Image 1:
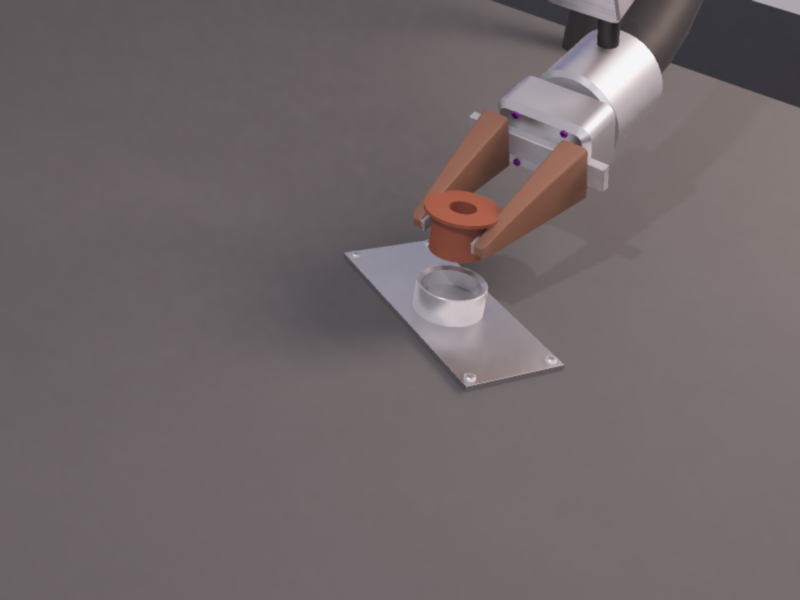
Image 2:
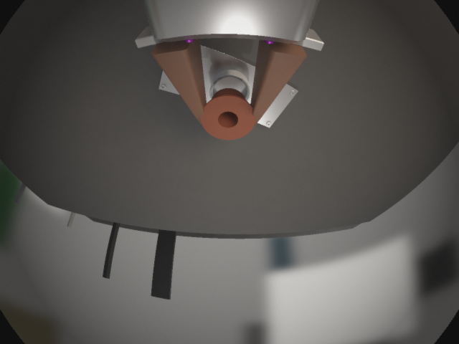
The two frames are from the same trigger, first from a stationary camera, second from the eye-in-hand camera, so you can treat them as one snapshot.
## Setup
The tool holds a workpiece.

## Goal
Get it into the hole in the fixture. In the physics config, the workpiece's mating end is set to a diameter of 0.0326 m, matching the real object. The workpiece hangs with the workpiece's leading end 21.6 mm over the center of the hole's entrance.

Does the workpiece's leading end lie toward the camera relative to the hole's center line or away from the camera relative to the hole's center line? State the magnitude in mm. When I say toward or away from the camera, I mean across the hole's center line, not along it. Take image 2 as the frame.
0.1 mm toward
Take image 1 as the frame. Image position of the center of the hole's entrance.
x=452, y=282
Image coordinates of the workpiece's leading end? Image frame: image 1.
x=456, y=249
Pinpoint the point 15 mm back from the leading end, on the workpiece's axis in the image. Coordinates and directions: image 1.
x=460, y=226
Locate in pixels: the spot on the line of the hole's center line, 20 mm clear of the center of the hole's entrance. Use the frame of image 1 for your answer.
x=457, y=252
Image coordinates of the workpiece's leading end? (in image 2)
x=228, y=103
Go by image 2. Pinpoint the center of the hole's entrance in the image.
x=229, y=93
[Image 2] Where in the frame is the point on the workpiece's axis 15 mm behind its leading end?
x=228, y=112
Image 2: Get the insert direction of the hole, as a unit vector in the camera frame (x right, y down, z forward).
[0.01, -0.80, 0.60]
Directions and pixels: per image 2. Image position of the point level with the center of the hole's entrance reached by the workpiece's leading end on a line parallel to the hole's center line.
x=228, y=93
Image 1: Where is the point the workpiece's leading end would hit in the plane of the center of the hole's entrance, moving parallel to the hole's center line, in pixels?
x=450, y=281
